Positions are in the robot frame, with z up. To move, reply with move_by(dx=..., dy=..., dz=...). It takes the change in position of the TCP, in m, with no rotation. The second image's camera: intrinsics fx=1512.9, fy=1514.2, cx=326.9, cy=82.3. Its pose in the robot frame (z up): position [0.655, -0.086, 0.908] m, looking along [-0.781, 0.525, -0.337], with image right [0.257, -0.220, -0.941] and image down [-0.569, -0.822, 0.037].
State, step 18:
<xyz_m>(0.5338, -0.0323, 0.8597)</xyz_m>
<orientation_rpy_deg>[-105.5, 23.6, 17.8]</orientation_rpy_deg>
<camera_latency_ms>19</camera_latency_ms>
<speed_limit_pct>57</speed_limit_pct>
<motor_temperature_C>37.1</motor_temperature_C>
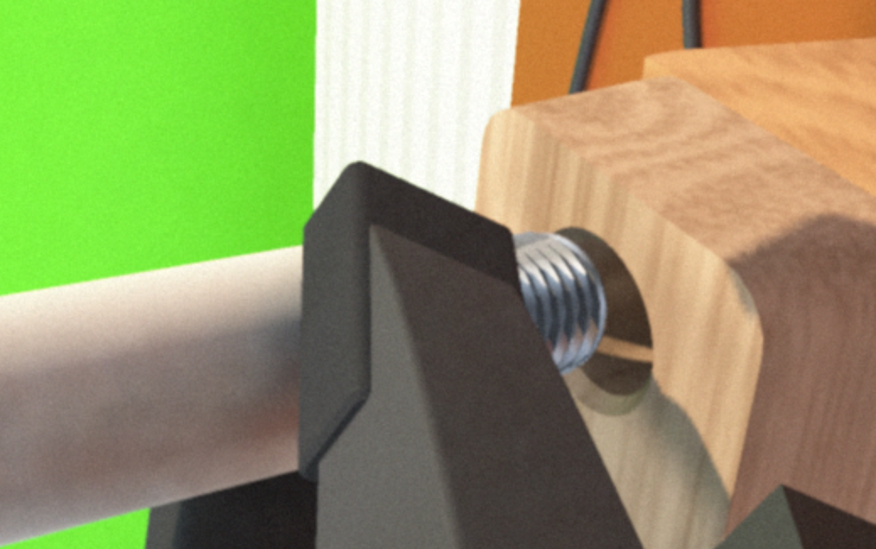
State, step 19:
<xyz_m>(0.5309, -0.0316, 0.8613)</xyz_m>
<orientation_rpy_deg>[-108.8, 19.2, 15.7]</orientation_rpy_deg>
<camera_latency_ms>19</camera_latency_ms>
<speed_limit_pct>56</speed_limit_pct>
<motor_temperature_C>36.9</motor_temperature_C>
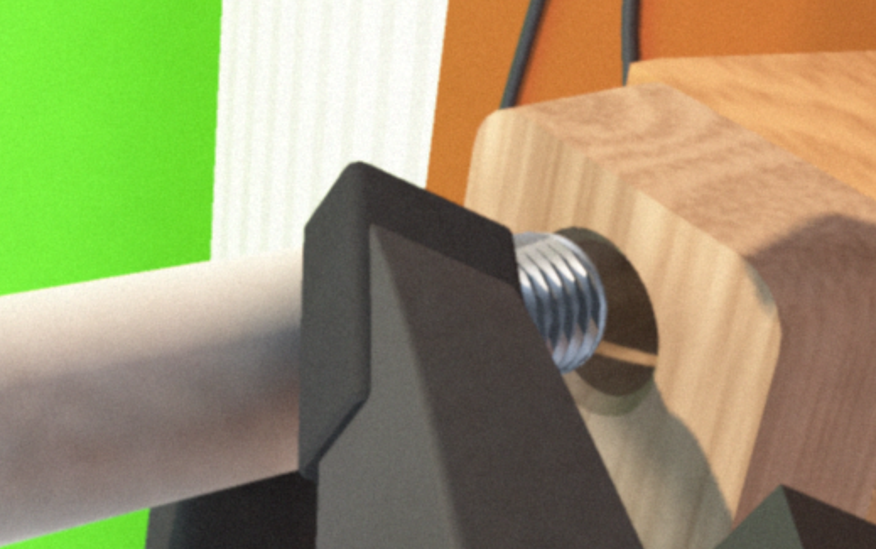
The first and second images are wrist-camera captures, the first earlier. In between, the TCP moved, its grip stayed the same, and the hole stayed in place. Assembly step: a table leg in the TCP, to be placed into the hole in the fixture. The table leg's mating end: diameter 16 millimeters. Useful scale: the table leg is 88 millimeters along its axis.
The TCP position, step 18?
(0.5338, -0.0323, 0.8597)
